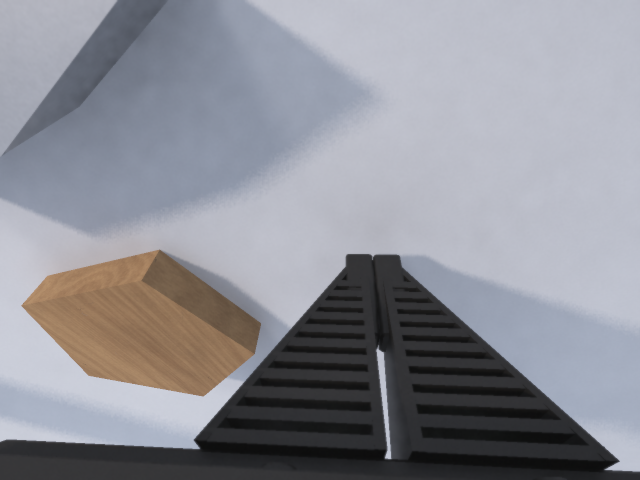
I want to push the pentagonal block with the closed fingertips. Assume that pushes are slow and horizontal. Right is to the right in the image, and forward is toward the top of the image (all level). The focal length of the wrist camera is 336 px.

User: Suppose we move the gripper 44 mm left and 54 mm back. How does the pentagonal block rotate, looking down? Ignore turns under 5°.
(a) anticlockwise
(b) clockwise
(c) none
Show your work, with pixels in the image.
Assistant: The push goes from (371, 262) to (247, 353).
In the image, it goes mostly left.
The center of mass is at (153, 333).
The push's line passes below the center of mass.
Pushing left, below the center of mass, turns it clockwise.
Answer: b
